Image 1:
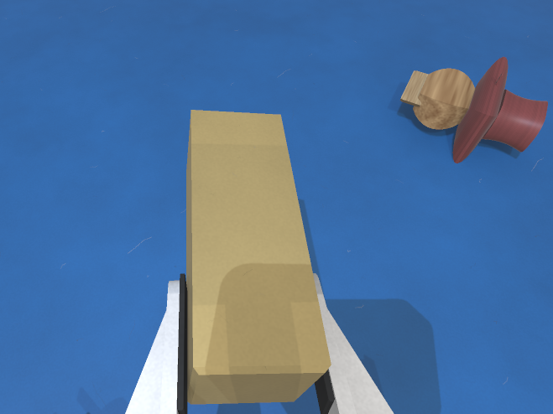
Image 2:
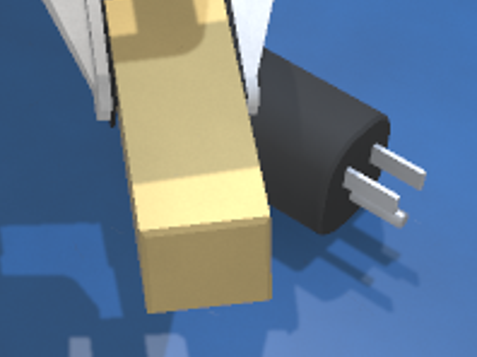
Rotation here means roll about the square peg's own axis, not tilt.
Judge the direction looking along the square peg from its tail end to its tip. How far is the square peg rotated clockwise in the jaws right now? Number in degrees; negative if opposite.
7
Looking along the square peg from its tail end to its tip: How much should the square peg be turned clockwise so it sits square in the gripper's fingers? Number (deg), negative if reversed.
-7
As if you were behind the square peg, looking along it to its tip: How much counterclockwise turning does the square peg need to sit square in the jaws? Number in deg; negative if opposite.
7
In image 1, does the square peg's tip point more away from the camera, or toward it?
Away
